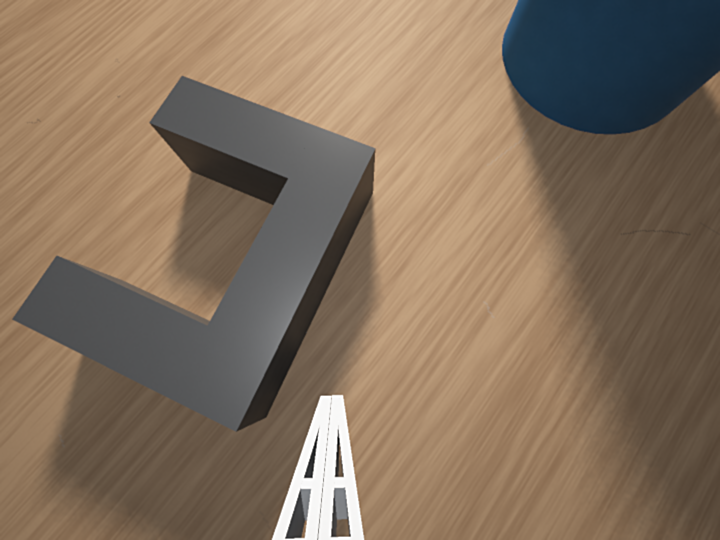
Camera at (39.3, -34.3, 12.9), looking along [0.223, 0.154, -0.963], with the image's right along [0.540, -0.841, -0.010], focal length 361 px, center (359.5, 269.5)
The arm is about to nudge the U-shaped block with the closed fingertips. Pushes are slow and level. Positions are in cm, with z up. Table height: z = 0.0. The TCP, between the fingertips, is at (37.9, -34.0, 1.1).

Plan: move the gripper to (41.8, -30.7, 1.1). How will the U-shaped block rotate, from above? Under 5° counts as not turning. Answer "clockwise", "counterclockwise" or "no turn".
counterclockwise

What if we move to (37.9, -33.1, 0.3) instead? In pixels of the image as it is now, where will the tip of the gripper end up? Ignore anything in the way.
(313, 386)
